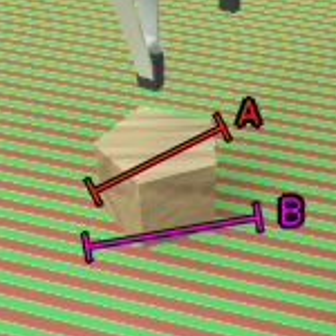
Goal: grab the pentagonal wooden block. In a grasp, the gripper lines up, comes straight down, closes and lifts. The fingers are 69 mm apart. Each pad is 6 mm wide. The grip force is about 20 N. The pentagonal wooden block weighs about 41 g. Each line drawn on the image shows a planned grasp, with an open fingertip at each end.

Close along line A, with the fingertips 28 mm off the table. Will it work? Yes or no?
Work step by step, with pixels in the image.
Open fingertips: (93, 191) and (222, 127)
Way in: clear.
The fingers overlap it by 9 mm from their tips.
Width at the pads: 49 mm
Once gripped, the pads press on it head-on.
Weight: about 41 g
Center of mass: (161, 175), 4 mm horizontally from the middle of where it's gripped
The pads can hold that.
Answer: Yes
